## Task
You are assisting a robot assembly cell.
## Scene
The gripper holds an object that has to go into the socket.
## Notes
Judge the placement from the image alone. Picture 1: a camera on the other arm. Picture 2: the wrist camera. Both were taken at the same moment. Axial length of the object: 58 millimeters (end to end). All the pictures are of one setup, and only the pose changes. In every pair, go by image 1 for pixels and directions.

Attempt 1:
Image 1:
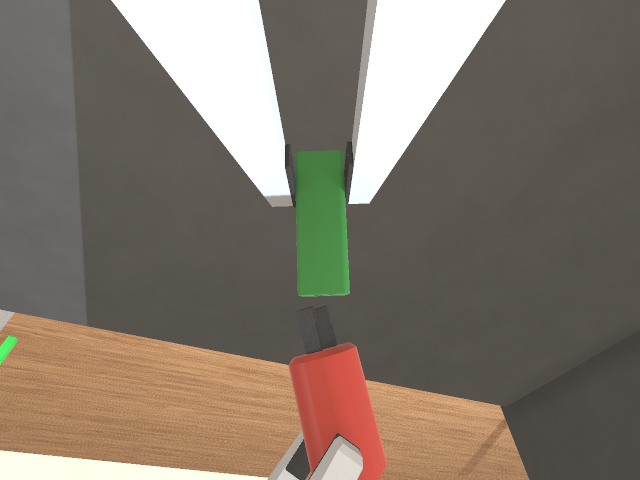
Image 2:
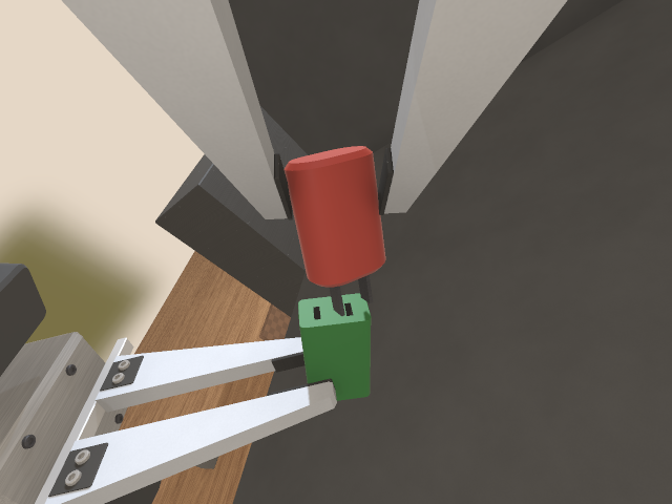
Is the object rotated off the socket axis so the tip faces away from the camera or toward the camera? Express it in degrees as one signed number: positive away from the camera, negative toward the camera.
6

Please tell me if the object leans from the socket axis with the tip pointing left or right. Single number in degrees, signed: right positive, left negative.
-12

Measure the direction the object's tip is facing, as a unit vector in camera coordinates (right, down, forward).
[-0.24, -0.93, 0.27]

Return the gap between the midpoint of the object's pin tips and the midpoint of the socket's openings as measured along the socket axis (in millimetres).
4.3 mm

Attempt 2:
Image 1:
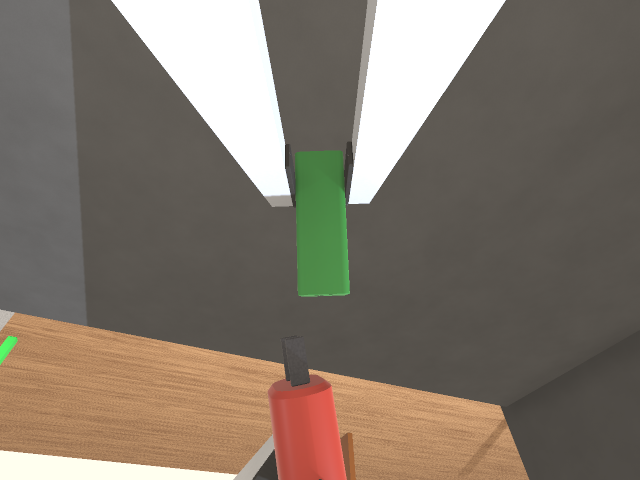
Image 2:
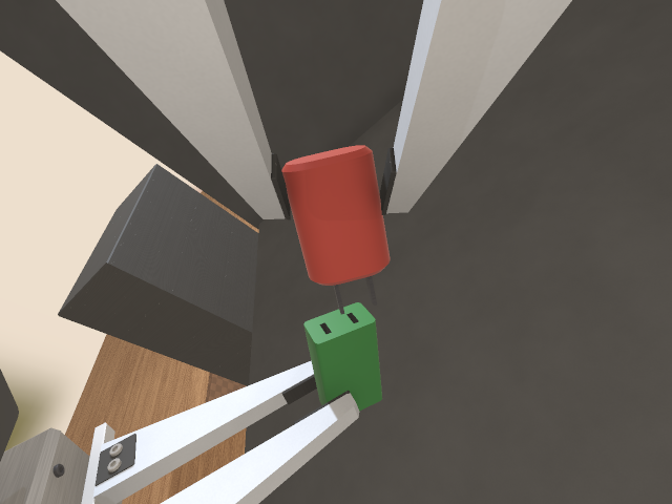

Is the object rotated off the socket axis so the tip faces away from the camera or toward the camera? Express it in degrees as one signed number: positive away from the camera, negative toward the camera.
2

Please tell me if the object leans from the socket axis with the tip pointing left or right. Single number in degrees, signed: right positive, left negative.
-7

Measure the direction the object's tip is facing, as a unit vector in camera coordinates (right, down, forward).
[-0.16, -0.96, 0.21]

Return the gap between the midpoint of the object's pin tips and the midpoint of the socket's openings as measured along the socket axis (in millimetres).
14.2 mm
